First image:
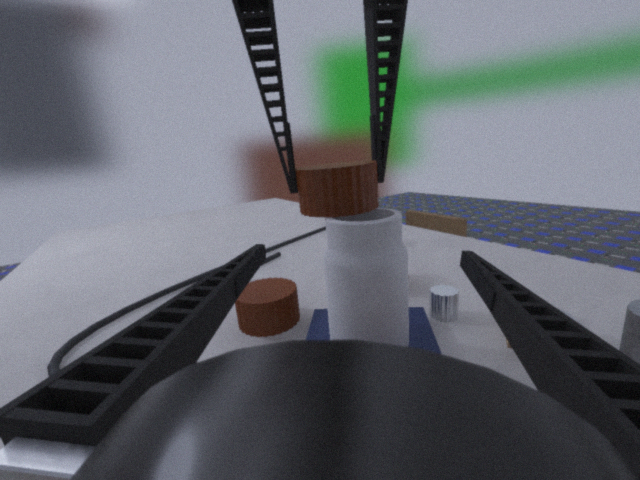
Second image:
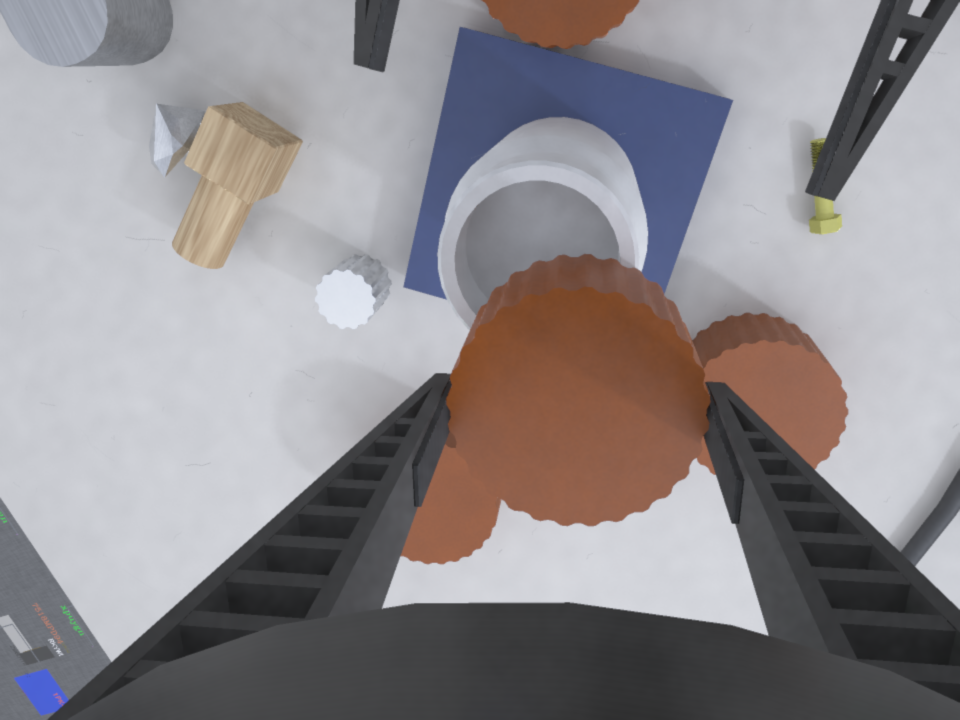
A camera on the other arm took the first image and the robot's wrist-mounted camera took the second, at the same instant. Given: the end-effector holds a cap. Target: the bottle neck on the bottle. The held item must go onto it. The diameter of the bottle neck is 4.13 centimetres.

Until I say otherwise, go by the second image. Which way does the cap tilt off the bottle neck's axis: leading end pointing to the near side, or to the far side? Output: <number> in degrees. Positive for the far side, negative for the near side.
1

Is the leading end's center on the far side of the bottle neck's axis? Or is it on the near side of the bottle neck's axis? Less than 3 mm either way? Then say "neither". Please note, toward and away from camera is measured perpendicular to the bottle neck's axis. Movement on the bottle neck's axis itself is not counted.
far side

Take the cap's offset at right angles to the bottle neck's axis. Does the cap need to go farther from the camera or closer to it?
Closer to the camera, by 20 mm.

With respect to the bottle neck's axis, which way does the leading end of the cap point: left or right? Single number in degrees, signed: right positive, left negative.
-1

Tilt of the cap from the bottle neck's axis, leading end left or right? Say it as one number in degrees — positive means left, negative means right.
1
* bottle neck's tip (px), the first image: (362, 214)
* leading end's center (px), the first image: (339, 208)
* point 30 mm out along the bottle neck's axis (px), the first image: (359, 157)
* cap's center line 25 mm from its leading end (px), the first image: (335, 166)
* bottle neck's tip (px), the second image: (536, 264)
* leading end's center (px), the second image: (577, 363)
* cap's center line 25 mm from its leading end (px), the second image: (575, 411)
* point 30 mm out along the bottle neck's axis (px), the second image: (522, 308)
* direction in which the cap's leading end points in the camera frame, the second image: [0.13, -0.34, 0.93]
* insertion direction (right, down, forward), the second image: [0.14, -0.36, 0.92]
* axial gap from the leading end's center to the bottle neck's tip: 1 mm
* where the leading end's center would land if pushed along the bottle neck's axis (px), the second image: (577, 362)
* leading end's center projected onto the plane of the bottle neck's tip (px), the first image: (339, 210)
